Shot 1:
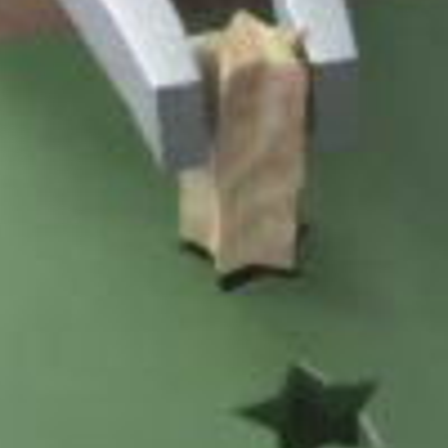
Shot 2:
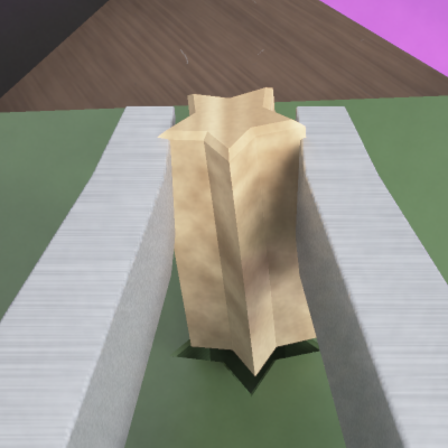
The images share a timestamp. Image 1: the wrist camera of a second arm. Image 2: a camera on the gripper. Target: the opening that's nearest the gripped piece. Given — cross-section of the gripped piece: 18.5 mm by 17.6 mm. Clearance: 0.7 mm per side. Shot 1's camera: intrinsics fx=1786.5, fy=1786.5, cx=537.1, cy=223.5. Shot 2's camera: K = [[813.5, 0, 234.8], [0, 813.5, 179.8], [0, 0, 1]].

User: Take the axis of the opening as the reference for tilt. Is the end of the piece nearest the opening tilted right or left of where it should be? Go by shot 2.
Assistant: right
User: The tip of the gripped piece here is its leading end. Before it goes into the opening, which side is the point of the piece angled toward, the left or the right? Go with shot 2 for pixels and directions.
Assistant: It's angled toward the right.
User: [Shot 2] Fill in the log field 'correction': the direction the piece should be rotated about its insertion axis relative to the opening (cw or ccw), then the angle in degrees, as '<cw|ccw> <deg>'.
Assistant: ccw 2
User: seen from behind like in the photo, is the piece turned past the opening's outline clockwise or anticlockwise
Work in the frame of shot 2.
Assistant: clockwise
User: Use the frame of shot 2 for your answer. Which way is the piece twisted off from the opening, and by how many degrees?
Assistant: Clockwise, 2°
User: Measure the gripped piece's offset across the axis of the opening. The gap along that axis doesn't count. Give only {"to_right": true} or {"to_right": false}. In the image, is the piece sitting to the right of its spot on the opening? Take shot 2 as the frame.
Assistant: {"to_right": true}
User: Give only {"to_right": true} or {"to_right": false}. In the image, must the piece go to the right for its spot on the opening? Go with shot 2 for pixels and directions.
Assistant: {"to_right": false}
